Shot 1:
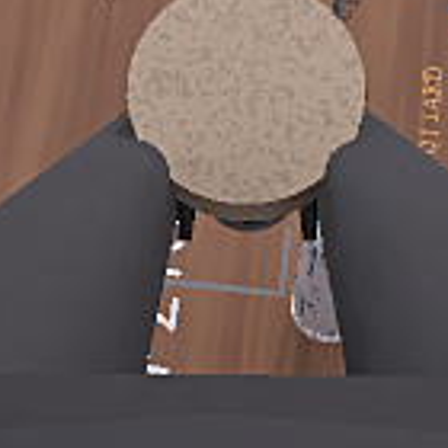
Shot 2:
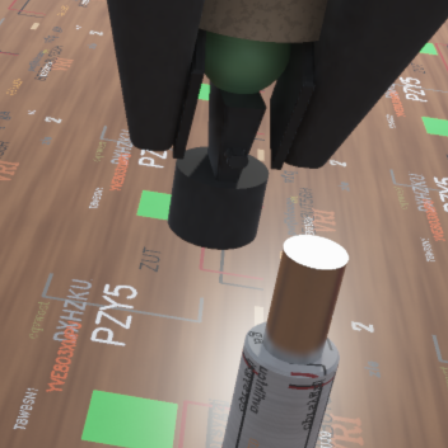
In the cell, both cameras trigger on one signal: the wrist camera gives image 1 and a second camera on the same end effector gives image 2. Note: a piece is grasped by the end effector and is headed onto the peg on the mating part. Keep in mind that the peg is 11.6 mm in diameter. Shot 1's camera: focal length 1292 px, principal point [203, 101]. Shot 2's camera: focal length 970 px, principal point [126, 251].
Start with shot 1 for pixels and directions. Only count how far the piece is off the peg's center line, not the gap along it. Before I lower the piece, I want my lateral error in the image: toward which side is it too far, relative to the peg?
The left.
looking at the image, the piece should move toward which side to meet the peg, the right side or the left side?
the right side
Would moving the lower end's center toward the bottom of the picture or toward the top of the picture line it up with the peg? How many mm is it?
0.5 mm down
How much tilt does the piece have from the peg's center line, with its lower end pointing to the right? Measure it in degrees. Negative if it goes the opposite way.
0
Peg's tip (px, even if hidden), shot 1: [369, 188]
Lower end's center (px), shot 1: [249, 182]
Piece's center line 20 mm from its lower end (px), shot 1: [247, 150]
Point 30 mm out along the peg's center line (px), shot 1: [387, 137]
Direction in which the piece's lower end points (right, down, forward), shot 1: [0.04, 0.30, 0.95]
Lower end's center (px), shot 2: [211, 227]
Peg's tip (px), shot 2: [315, 251]
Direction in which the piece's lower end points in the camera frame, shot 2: [-0.11, 0.85, 0.52]
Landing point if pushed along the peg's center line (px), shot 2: [209, 239]
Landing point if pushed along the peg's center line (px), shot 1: [249, 186]
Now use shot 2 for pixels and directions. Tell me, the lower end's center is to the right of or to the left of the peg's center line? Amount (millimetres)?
18.9 mm left
